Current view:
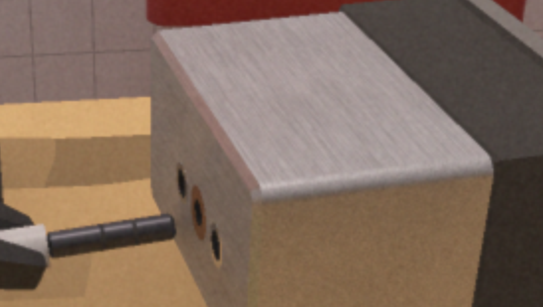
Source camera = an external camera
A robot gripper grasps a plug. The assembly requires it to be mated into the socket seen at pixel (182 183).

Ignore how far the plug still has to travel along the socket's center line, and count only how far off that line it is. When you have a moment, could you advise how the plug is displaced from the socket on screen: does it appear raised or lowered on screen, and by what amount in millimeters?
Lowered, 9.5 mm

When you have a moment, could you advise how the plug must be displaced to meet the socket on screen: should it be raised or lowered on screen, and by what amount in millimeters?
Raised, 9.5 mm

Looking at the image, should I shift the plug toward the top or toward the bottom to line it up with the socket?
Shift it toward the top of the image.

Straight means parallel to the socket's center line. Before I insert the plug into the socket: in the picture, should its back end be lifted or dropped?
Lifted

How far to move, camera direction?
7.3 mm toward the camera.

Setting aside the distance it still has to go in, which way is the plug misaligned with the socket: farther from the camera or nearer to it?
Farther
